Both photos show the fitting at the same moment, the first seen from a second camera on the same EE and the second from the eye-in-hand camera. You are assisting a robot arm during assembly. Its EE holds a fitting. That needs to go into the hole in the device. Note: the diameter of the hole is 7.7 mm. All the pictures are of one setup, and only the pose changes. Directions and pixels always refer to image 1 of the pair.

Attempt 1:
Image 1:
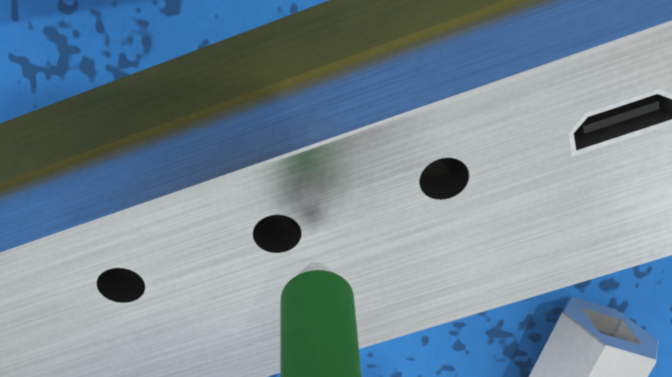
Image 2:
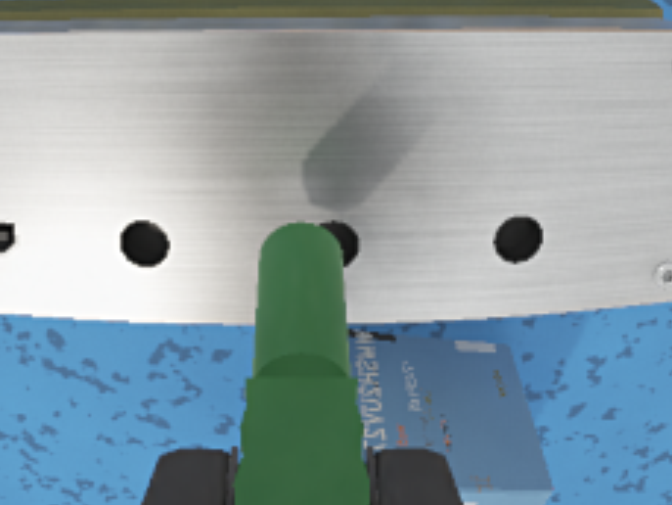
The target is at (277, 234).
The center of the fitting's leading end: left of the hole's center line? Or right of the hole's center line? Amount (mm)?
Right, 5.6 mm
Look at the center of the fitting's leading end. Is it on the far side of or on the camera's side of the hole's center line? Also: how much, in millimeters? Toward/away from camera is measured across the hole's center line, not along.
Far side, 2.3 mm

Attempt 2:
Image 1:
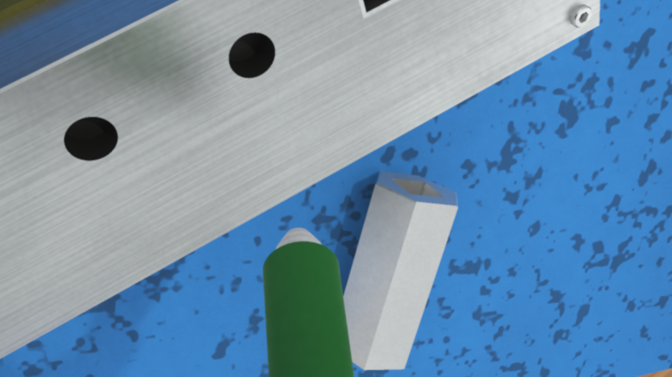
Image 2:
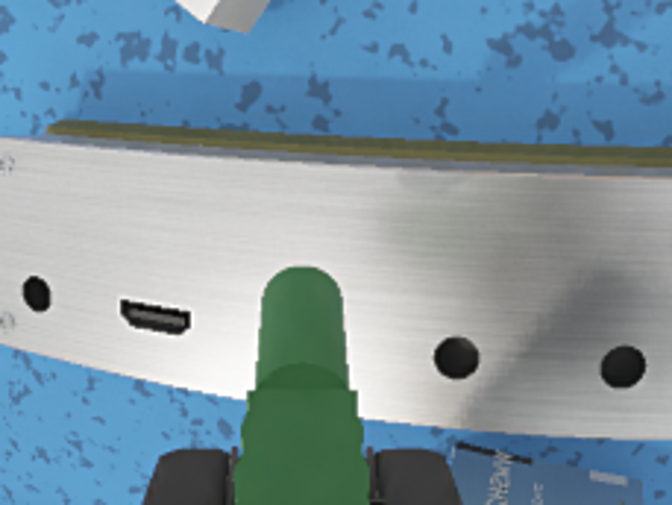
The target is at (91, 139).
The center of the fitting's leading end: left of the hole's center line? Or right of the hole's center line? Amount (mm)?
Right, 20.7 mm
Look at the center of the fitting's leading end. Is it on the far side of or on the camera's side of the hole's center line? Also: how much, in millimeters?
Far side, 14.2 mm

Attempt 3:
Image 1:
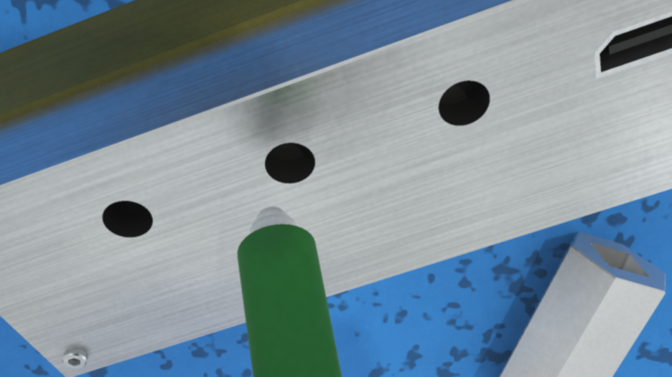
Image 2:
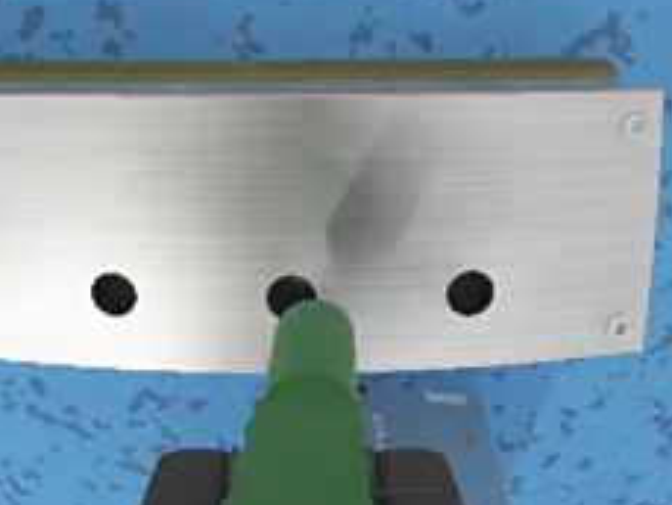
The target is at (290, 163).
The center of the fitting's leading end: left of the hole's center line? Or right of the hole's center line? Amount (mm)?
Left, 3.3 mm
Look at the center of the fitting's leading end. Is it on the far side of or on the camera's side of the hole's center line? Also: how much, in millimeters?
Far side, 1.1 mm
